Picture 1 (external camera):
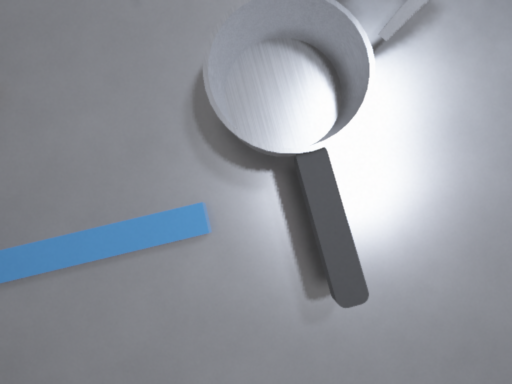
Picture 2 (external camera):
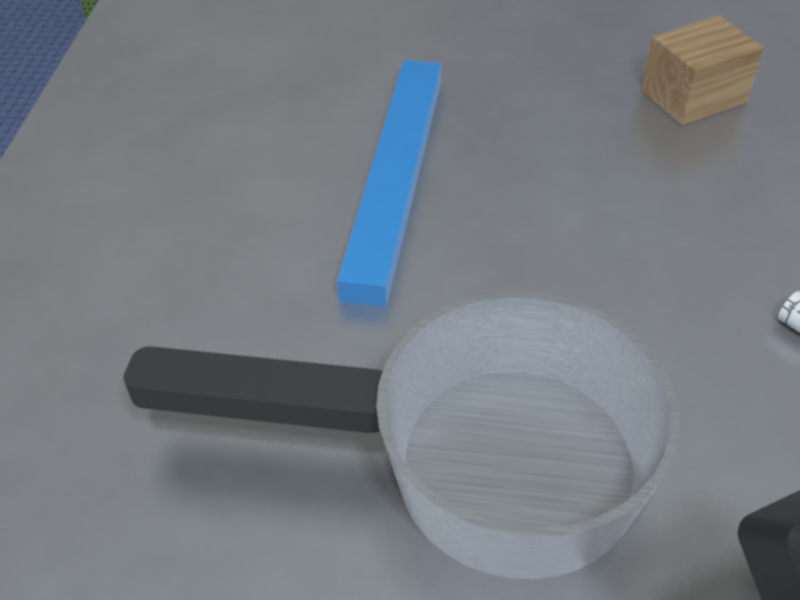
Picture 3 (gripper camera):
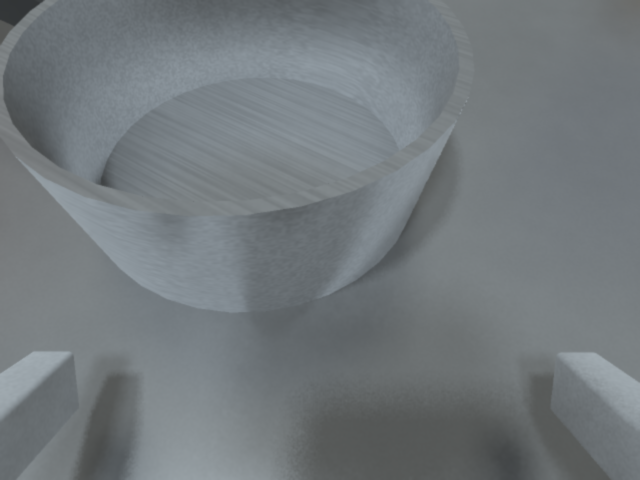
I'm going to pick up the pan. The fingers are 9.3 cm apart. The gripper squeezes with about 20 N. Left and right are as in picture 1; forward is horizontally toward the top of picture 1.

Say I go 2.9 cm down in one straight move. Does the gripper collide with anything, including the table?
Yes.
